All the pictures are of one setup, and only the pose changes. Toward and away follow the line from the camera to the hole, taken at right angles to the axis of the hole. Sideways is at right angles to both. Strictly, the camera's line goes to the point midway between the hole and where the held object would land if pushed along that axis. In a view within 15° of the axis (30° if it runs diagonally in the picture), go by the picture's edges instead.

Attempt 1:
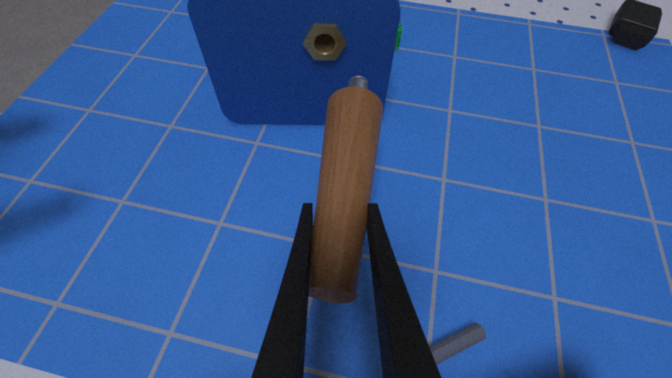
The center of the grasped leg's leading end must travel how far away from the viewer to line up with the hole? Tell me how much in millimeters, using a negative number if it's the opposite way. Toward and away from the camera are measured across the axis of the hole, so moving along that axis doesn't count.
-15.4

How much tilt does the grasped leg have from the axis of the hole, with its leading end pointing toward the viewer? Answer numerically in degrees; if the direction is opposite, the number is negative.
0

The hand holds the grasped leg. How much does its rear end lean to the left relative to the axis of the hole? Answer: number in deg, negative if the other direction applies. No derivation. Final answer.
7

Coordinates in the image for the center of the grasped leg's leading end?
(358, 82)

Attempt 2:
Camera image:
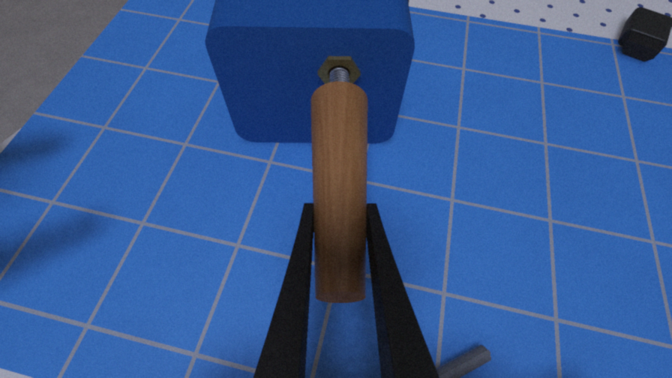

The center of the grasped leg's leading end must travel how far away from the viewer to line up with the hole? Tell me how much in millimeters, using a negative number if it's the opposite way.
0.0

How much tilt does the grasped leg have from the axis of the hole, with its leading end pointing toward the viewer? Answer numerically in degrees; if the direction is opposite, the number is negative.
0

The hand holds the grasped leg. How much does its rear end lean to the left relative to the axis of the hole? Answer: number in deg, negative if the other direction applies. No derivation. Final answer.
0

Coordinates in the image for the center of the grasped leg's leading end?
(339, 74)

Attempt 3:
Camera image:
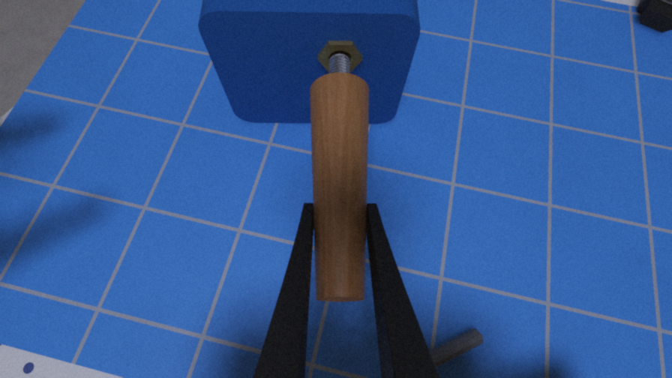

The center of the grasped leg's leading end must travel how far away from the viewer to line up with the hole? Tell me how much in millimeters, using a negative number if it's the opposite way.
0.1

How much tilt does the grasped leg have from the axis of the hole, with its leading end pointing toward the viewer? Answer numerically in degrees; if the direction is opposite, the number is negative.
0

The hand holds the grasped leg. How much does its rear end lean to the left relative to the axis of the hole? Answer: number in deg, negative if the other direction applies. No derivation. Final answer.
0

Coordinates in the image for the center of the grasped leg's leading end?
(339, 60)

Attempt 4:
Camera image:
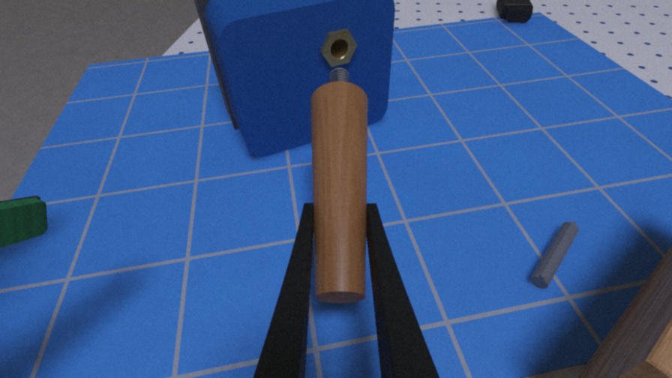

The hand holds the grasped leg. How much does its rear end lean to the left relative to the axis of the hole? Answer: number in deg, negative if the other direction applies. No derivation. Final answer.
28

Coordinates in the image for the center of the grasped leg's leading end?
(339, 74)

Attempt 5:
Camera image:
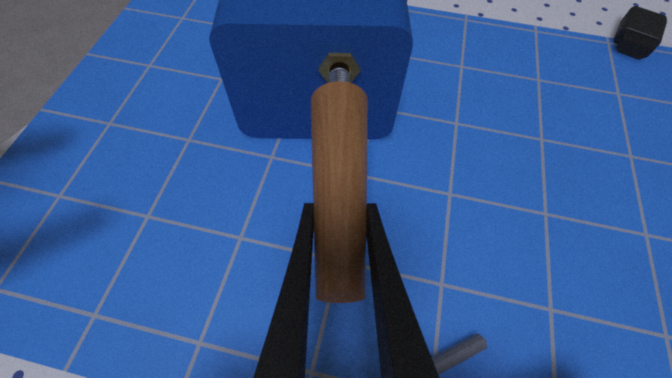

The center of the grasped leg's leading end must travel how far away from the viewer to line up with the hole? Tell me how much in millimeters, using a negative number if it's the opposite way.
2.8

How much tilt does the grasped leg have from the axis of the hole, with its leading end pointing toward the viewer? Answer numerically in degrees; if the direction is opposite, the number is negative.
0

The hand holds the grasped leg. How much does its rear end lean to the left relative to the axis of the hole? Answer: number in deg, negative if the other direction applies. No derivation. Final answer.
0

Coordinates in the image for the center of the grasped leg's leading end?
(339, 74)

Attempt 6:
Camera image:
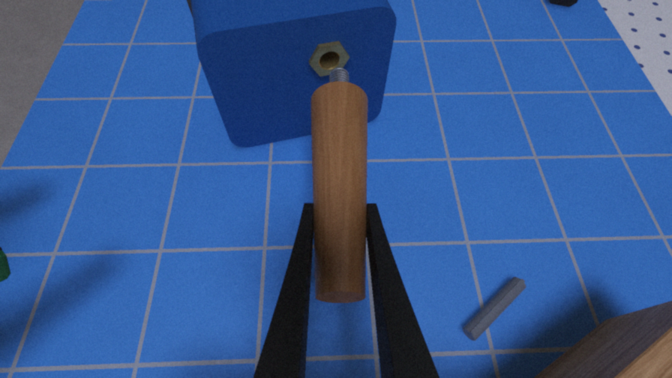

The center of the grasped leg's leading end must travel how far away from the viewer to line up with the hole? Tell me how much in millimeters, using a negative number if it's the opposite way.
1.0

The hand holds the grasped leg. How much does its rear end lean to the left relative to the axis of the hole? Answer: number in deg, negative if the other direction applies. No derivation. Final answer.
15

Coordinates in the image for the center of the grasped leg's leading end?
(339, 74)

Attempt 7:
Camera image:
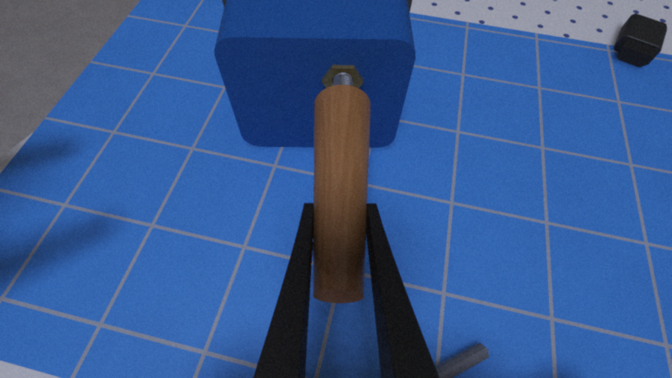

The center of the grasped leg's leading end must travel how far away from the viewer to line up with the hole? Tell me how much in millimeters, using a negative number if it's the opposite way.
3.8

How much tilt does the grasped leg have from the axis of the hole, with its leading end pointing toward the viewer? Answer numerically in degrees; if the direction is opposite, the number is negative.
-2

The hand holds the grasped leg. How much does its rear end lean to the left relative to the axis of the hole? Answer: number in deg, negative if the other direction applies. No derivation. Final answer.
1

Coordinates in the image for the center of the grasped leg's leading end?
(342, 79)
